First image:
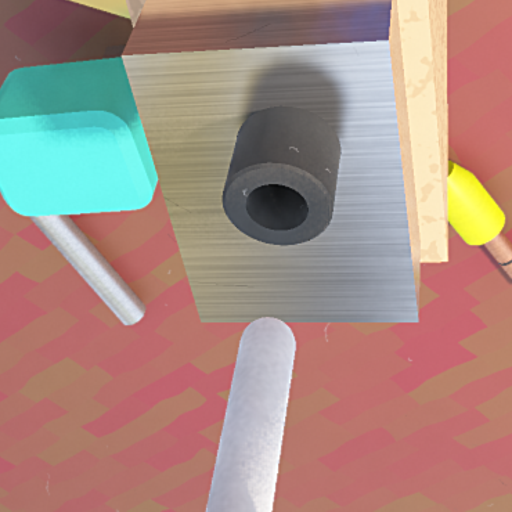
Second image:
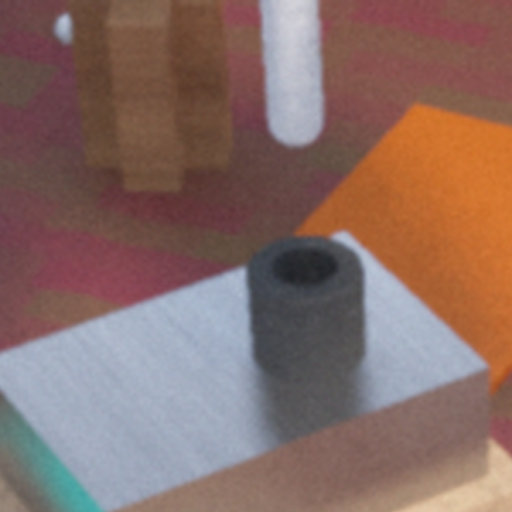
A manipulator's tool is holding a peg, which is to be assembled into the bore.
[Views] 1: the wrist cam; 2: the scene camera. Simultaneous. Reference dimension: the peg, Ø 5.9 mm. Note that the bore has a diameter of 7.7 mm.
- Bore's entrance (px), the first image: (276, 207)
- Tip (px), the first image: (271, 324)
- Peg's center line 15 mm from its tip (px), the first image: (250, 445)
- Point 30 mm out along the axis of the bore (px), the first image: (236, 418)
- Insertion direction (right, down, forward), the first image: [0.13, -0.61, 0.78]
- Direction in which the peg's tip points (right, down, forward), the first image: [0.13, -0.61, 0.78]
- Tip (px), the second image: (297, 141)
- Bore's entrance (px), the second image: (304, 266)
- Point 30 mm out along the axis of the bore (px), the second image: (291, 27)
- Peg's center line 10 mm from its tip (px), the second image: (292, 58)
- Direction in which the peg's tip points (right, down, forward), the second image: [0.02, 0.70, 0.71]
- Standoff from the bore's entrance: 17.4 mm
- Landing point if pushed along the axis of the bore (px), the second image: (304, 275)
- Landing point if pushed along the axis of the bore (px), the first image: (290, 213)
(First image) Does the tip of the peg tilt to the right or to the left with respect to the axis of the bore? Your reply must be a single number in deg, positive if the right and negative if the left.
0
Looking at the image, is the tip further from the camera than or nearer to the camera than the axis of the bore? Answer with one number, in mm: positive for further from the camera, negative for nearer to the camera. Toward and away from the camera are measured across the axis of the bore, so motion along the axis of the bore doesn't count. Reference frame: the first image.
0.4
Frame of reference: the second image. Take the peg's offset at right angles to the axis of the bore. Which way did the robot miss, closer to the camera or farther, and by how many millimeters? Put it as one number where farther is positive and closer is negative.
-1.8 mm
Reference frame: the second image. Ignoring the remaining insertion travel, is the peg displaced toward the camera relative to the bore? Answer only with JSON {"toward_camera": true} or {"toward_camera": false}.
{"toward_camera": true}
